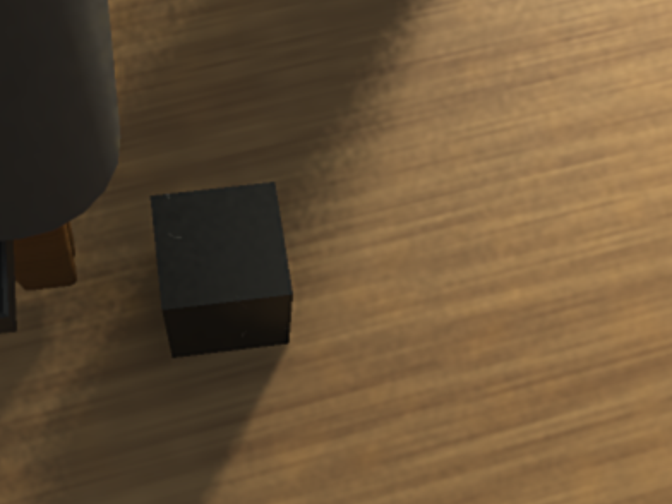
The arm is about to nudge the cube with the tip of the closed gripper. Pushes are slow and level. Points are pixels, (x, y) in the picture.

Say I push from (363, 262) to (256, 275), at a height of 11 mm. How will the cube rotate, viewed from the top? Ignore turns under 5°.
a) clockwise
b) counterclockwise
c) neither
c
